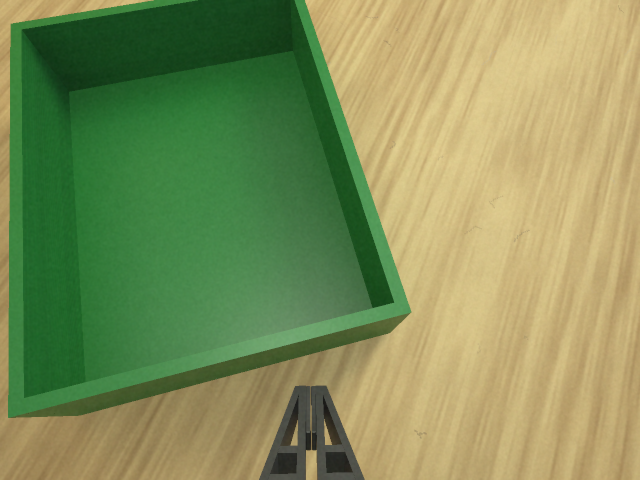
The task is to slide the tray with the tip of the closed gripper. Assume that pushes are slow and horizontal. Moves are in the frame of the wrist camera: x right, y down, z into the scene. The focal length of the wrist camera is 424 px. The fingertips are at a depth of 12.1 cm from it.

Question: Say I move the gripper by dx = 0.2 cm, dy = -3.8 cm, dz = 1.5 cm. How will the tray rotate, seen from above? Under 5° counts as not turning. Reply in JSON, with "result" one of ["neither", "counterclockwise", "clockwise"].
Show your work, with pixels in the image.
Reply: The push goes from [310, 394] to [319, 259].
In the image, it goes mostly up.
The center of mass is at [201, 184]. Projected to the push's height, it's at [189, 159].
The push's line passes right of the center of mass.
Pushing up, right of the center of mass, turns it counterclockwise.
Answer: {"result": "counterclockwise"}

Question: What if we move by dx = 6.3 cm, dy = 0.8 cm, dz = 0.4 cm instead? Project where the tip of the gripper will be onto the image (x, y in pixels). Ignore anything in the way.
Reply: [522, 417]

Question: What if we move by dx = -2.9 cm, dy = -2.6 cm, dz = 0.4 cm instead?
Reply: [212, 302]
